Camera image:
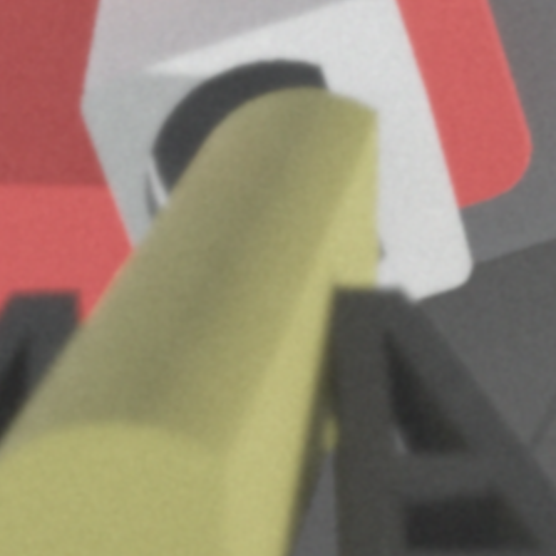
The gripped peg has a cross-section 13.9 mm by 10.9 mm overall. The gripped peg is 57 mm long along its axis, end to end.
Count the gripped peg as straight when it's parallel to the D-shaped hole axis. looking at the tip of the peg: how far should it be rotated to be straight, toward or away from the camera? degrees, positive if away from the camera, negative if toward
-3°
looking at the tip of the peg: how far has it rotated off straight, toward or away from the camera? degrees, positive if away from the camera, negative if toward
+3°
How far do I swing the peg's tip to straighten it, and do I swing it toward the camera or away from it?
3°, toward the camera
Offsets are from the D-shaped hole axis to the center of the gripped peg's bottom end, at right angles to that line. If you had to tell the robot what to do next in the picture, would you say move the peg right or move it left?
I'd say move it left.
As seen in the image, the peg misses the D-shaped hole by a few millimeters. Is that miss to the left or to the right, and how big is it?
To the right, 2 mm
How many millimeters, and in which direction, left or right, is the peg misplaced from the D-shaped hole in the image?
2 mm, right
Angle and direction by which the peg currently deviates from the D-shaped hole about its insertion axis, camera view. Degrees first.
18° clockwise
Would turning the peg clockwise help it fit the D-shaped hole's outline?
No.
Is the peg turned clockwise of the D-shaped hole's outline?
Yes.
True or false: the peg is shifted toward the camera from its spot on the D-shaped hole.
False
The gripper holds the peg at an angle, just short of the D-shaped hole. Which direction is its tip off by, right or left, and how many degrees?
Right, 8 degrees
